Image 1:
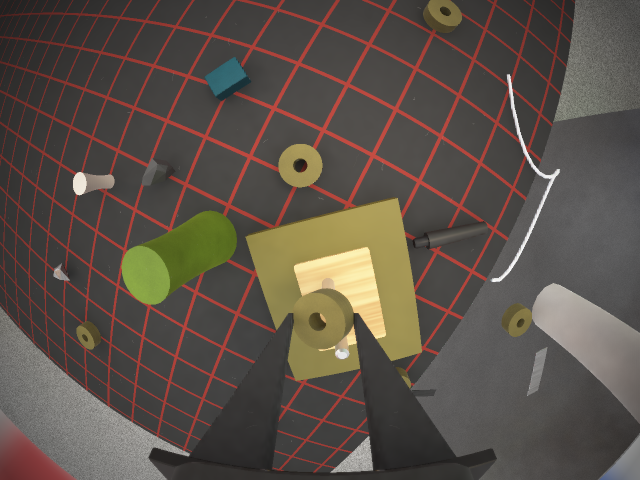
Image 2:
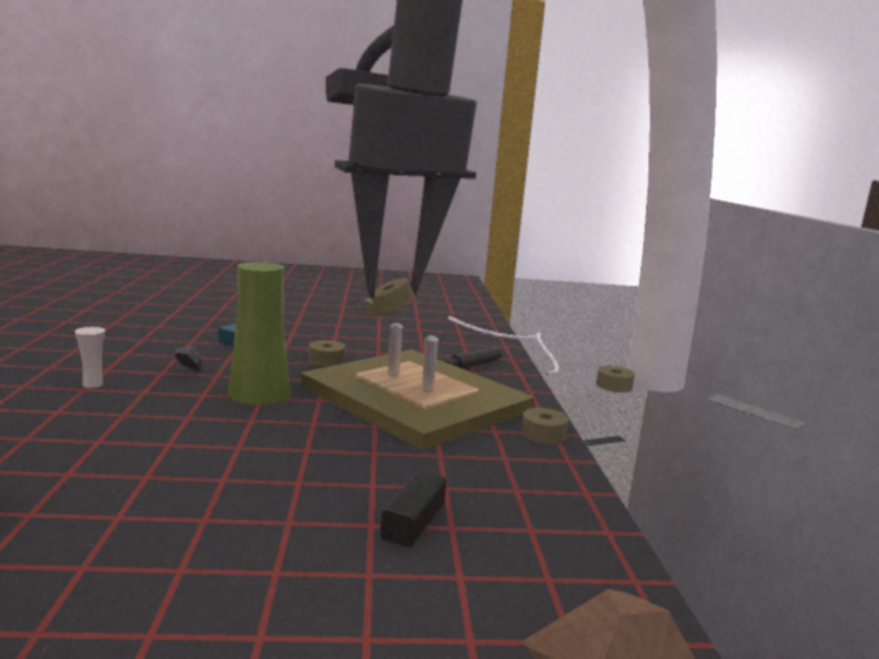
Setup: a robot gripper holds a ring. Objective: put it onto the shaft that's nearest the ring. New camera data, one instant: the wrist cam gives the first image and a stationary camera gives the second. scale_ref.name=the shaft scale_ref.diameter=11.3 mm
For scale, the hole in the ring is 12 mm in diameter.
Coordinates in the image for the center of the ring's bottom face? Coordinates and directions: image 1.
[328, 315]
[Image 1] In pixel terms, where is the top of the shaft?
[329, 306]
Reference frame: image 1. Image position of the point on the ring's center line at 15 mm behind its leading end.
[318, 321]
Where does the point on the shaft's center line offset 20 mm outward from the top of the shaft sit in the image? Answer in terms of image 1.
[329, 319]
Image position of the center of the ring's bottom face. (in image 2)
[395, 303]
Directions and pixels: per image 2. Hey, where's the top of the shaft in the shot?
[396, 324]
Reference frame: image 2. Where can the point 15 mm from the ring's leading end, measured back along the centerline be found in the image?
[389, 288]
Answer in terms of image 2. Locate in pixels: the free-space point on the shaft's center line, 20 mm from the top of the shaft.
[398, 302]
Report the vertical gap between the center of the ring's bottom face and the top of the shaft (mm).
18.6 mm
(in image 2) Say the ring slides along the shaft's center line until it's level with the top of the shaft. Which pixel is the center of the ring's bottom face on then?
[394, 323]
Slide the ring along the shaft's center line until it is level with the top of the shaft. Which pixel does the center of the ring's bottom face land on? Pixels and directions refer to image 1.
[327, 303]
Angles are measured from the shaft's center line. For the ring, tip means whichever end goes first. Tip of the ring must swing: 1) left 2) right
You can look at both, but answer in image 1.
1
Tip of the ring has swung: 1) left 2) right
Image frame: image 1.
2
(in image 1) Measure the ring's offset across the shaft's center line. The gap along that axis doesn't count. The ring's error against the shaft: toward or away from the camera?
Toward
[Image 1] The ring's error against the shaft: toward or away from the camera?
Toward
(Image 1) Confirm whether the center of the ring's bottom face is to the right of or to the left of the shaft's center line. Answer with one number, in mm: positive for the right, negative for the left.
-0.9
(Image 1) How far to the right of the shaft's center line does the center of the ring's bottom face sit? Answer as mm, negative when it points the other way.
-0.9
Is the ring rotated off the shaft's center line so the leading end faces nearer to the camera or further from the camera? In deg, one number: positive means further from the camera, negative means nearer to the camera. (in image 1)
12
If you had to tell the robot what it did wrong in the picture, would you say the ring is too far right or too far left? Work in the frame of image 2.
I'd say it's too far left.
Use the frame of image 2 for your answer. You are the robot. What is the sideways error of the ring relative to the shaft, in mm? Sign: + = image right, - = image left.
-2.0 mm
